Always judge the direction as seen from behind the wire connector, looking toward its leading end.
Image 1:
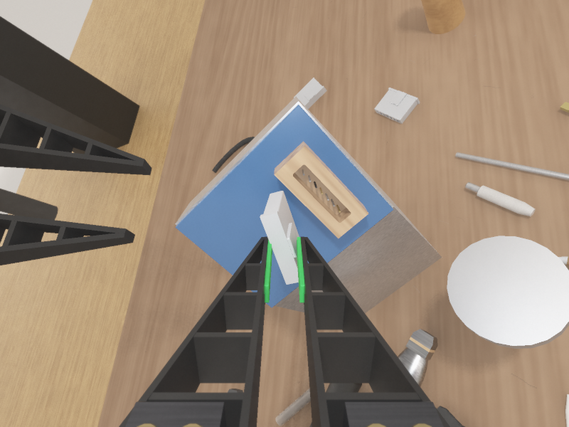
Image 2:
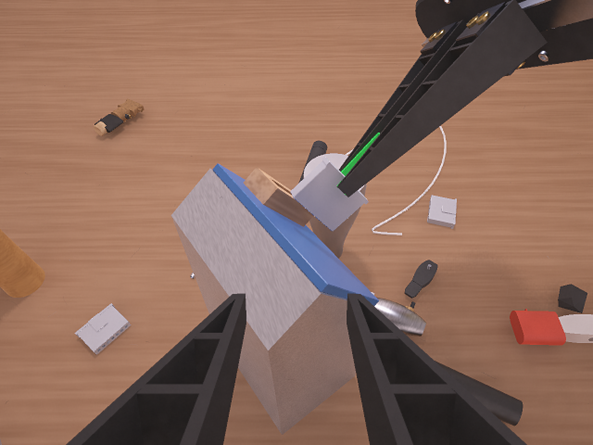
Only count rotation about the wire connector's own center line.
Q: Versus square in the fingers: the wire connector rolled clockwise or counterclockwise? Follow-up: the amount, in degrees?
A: counterclockwise, 18.0 degrees
